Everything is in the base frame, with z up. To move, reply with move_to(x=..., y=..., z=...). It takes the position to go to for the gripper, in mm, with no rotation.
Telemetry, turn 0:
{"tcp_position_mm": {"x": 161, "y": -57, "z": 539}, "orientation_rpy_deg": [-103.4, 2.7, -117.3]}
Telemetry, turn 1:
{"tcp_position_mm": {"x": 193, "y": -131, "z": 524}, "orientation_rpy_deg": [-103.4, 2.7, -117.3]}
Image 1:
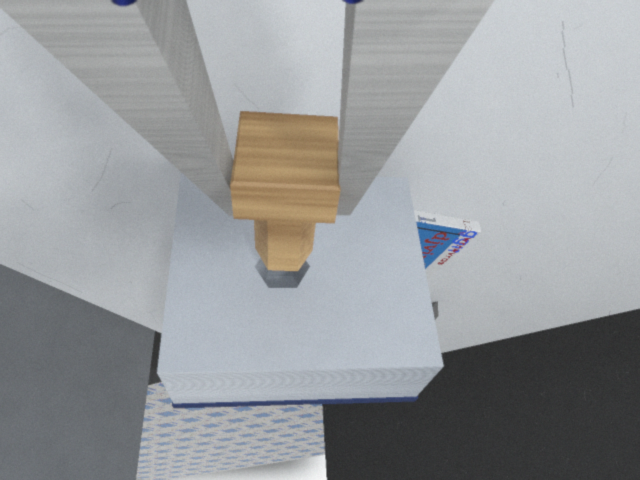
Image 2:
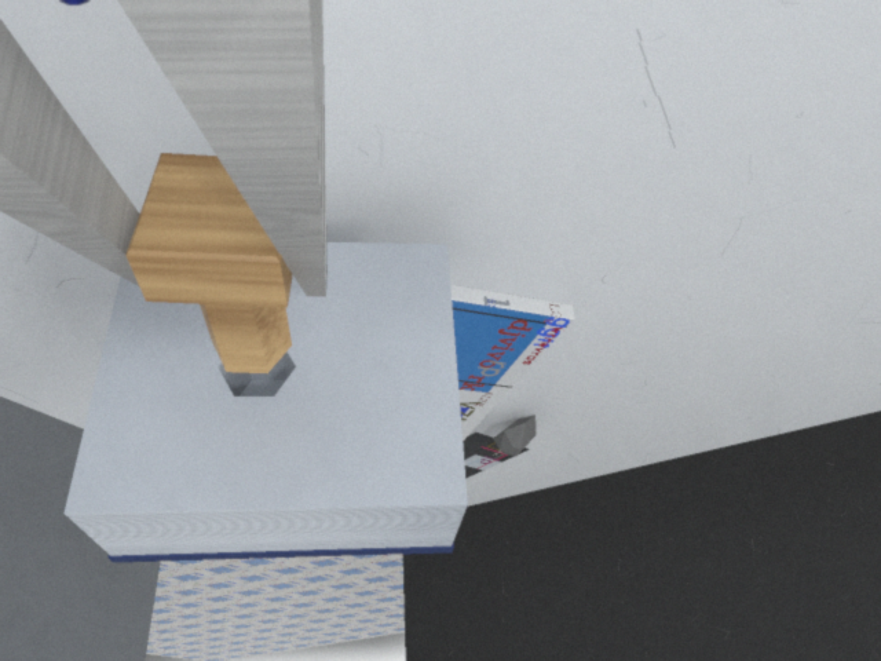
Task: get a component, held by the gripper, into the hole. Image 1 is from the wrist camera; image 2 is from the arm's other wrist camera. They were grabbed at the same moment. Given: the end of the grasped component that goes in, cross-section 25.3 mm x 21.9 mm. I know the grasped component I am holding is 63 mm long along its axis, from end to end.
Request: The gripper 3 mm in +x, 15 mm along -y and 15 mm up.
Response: move_to(x=196, y=-146, z=539)
